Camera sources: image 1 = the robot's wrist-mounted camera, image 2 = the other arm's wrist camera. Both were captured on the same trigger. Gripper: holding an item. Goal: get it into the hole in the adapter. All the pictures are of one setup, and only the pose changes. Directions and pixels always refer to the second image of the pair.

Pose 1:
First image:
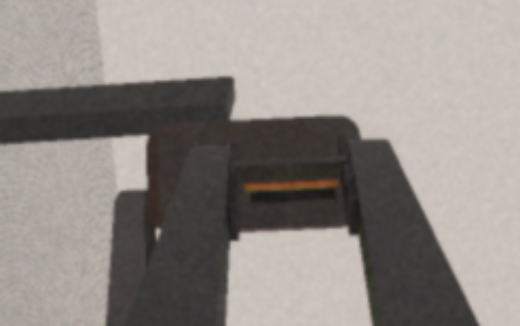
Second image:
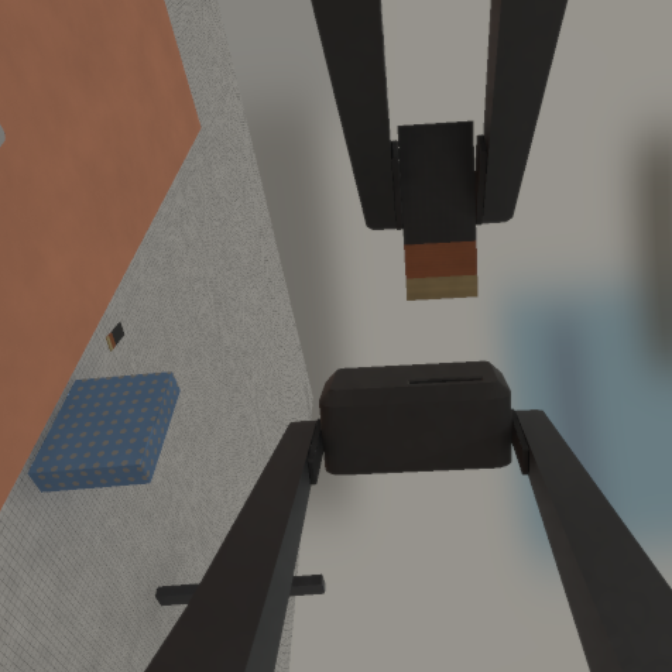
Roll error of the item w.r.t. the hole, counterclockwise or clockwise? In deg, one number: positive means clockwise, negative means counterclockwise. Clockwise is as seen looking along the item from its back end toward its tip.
0
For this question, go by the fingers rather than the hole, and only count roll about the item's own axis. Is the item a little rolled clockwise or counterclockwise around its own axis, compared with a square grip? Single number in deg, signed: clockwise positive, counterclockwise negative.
0
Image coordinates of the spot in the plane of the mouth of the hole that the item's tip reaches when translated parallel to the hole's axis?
x=445, y=380
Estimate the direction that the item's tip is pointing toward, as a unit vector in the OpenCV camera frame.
[0.06, 0.97, 0.25]
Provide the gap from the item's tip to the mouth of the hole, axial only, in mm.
15.6 mm

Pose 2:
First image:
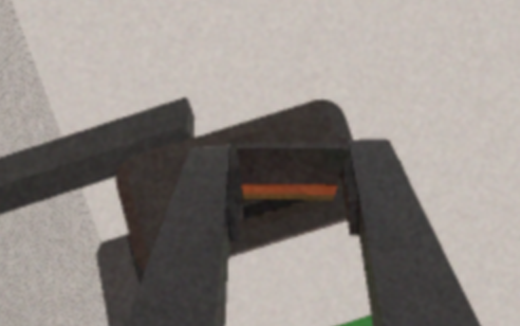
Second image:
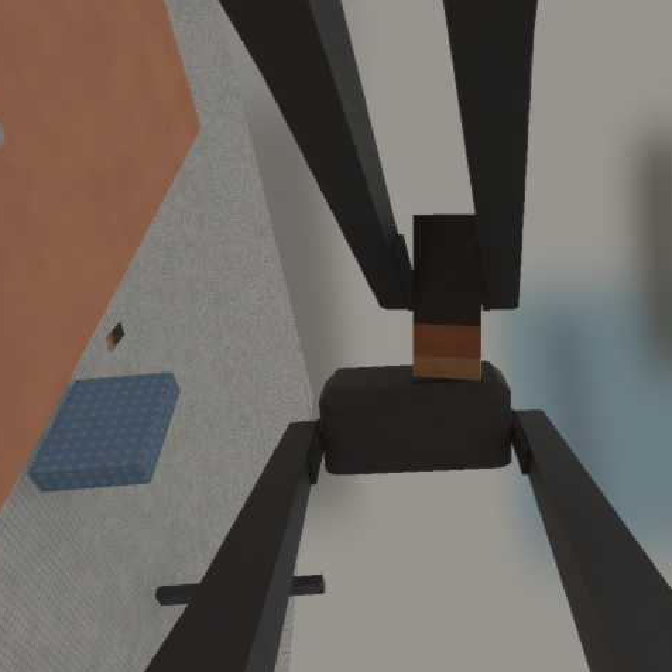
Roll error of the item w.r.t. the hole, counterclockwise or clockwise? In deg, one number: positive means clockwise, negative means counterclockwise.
17
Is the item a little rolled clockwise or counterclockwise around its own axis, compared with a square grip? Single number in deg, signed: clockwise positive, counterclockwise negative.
3
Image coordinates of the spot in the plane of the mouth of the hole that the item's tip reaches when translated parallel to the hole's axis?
x=446, y=379
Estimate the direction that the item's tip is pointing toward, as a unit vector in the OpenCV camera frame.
[0.01, 0.99, 0.16]
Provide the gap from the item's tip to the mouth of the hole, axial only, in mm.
0.4 mm

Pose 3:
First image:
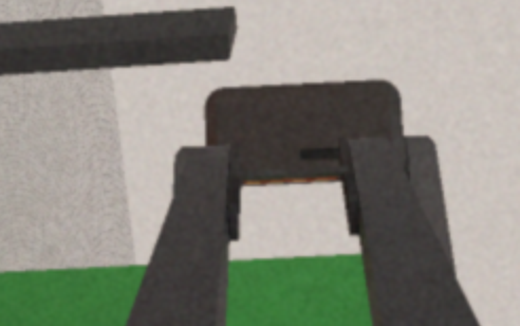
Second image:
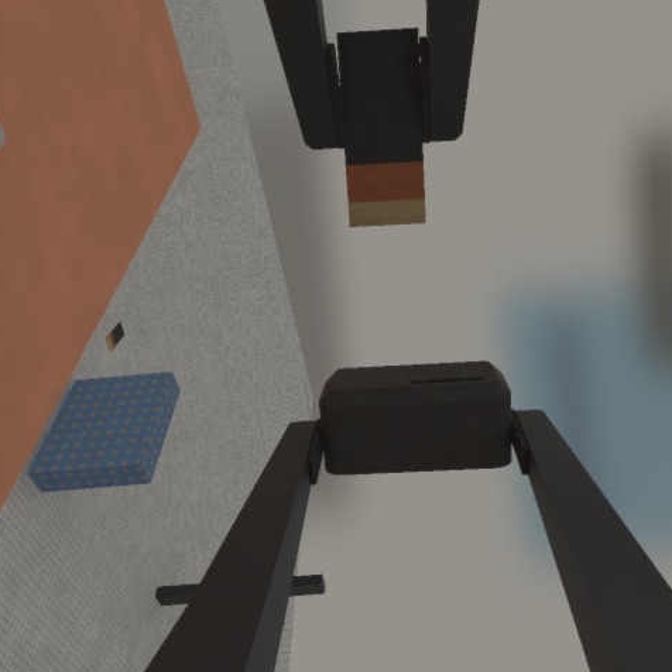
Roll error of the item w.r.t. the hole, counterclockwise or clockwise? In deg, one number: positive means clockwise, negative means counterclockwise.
0
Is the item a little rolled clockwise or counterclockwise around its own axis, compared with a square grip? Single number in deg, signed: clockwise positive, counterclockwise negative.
0
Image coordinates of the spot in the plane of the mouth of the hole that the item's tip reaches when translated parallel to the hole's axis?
x=397, y=391
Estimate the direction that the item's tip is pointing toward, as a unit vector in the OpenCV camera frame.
[0.05, 0.97, 0.24]
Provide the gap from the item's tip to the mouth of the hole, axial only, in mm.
29.6 mm

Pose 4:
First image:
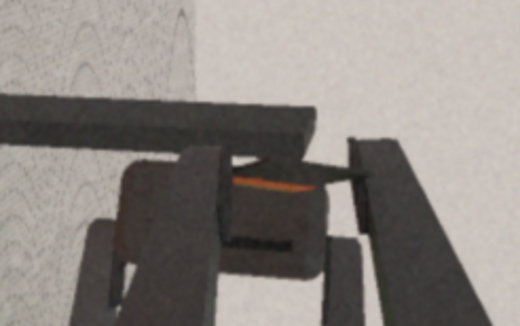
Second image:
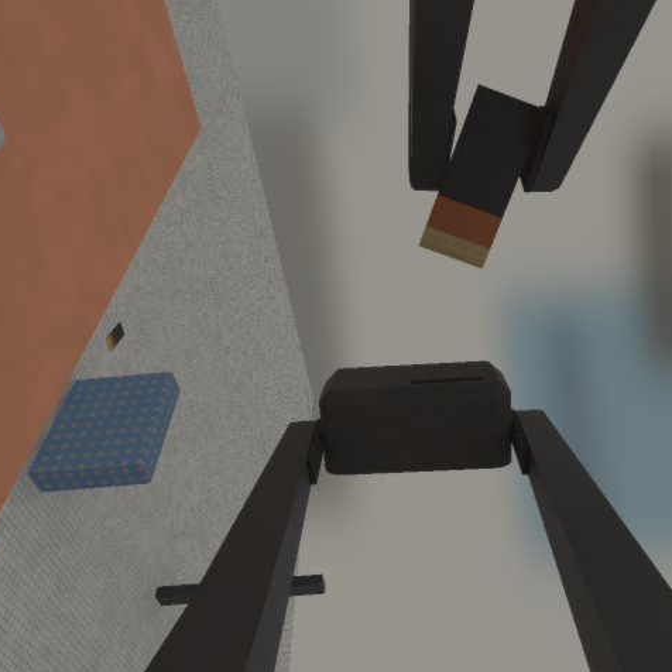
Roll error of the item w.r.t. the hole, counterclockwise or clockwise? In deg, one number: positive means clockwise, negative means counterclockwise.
1
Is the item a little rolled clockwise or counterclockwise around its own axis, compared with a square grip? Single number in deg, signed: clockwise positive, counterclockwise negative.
9
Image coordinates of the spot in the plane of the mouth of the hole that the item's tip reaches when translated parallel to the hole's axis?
x=454, y=367
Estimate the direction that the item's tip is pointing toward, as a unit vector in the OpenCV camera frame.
[-0.33, 0.90, 0.27]
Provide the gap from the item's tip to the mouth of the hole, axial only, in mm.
21.9 mm

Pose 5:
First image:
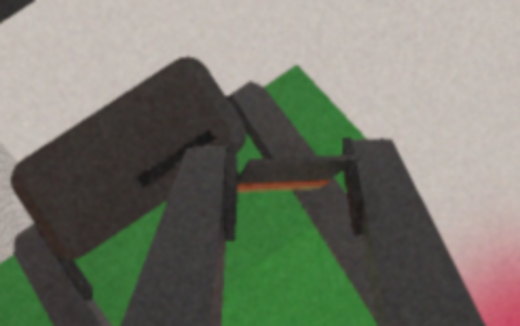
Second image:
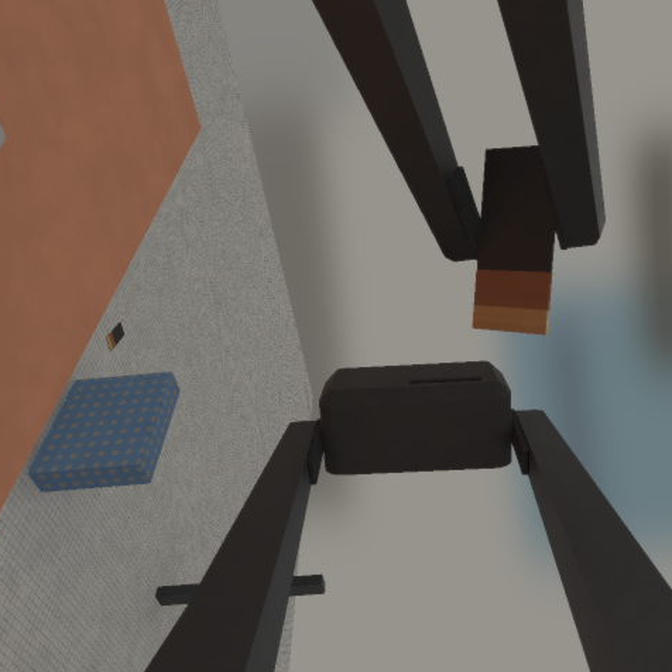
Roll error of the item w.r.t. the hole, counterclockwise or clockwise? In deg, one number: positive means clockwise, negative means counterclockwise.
31
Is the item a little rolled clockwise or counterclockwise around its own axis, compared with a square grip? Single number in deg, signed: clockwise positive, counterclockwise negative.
-1
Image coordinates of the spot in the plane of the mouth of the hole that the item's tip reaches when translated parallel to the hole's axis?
x=509, y=396
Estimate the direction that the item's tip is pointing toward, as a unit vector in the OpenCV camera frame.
[-0.06, 1.00, 0.07]
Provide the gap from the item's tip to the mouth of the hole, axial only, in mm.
11.5 mm
